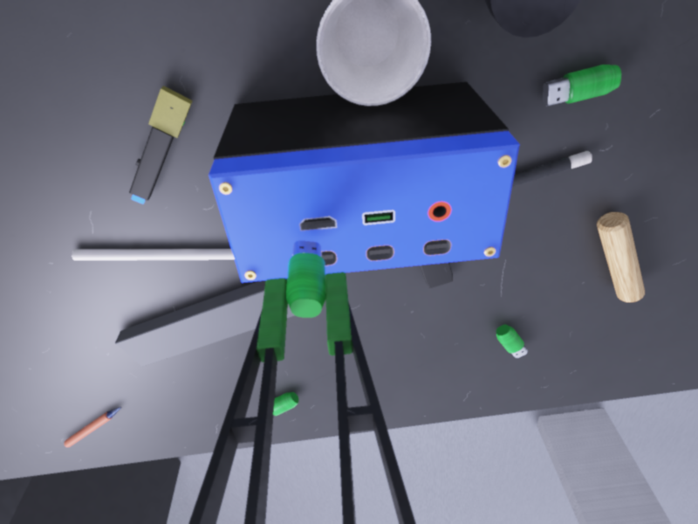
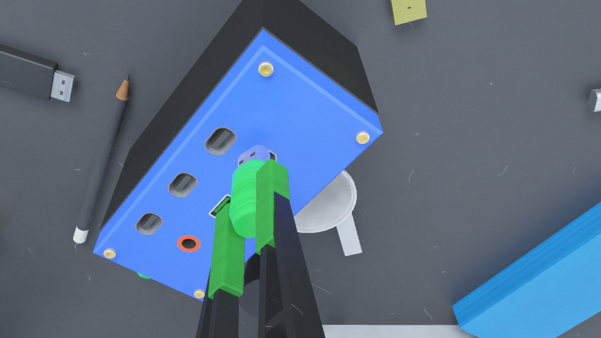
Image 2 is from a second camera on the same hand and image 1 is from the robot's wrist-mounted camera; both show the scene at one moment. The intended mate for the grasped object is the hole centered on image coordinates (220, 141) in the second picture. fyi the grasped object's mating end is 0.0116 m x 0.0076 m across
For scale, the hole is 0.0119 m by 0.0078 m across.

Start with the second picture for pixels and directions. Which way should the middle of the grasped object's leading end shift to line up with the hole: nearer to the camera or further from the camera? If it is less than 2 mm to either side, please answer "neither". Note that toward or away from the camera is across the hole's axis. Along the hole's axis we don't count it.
neither
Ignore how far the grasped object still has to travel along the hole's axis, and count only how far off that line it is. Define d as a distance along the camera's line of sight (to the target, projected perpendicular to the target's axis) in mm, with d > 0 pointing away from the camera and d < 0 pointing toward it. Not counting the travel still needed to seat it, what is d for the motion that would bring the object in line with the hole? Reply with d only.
-1.2
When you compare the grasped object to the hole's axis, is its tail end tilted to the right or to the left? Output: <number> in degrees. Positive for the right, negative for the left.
0
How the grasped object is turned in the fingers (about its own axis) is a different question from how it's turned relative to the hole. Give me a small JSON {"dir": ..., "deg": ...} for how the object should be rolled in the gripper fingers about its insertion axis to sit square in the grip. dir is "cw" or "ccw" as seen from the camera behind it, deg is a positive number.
{"dir": "ccw", "deg": 14}
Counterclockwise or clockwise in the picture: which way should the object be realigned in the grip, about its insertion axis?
counterclockwise
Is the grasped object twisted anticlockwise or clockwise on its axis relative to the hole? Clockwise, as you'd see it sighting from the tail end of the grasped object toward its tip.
Clockwise
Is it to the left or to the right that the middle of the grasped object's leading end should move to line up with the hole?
Left
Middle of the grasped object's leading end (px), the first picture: (307, 248)
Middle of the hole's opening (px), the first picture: (322, 258)
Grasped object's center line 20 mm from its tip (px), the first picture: (306, 279)
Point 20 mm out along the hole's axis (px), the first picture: (323, 289)
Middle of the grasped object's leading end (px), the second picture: (254, 156)
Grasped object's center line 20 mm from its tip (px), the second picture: (252, 192)
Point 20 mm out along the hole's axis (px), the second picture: (215, 175)
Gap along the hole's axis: 6.1 mm
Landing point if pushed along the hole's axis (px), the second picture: (254, 147)
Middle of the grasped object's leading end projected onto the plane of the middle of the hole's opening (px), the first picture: (307, 239)
